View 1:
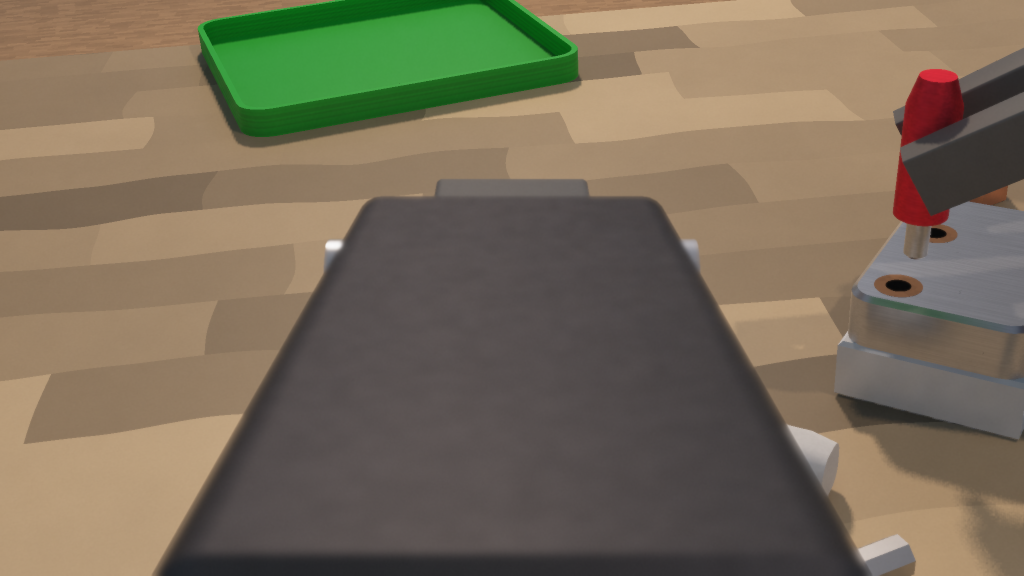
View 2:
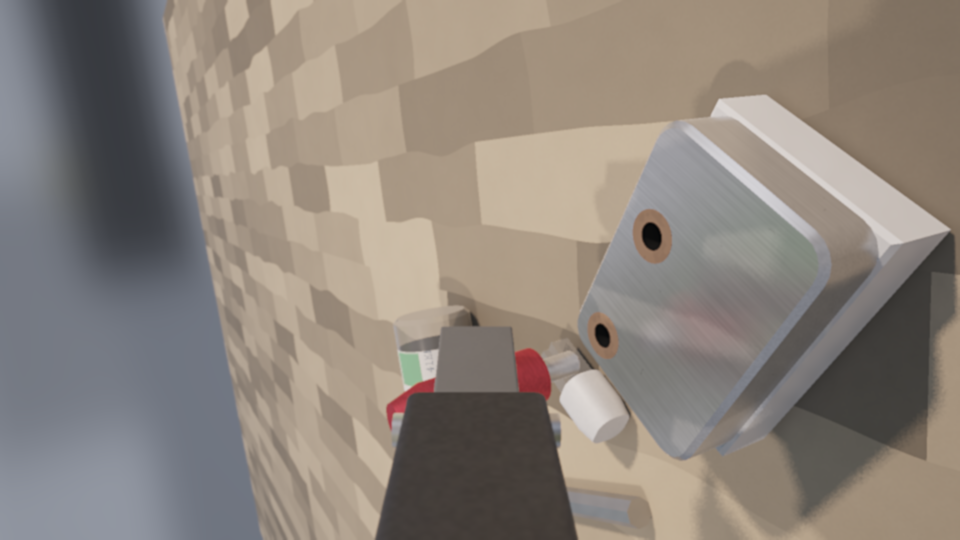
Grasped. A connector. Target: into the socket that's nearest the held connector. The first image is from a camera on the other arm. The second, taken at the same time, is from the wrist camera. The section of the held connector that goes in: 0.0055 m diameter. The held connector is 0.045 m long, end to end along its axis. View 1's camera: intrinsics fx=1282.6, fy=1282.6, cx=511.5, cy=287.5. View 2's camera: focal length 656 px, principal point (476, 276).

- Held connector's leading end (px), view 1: (915, 255)
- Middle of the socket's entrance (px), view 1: (898, 285)
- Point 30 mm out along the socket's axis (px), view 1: (910, 171)
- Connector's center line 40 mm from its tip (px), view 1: (935, 95)
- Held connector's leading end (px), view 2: (574, 361)
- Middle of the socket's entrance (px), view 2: (602, 335)
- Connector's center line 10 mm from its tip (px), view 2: (538, 373)
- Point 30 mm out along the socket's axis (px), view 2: (493, 367)
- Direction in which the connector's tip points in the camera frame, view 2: [0.87, -0.21, 0.45]
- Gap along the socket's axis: 9.8 mm
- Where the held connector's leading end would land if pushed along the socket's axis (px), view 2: (608, 351)
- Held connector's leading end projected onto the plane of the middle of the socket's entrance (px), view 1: (911, 292)
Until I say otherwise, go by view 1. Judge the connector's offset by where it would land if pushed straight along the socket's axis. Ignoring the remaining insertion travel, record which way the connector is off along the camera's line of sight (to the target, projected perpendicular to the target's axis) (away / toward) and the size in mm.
Toward, 2.5 mm
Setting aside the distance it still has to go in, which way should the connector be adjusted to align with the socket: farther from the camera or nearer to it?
Farther
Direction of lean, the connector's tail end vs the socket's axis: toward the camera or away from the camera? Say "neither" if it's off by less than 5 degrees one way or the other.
neither
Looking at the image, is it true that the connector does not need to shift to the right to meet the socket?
Yes
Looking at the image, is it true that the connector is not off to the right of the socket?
No
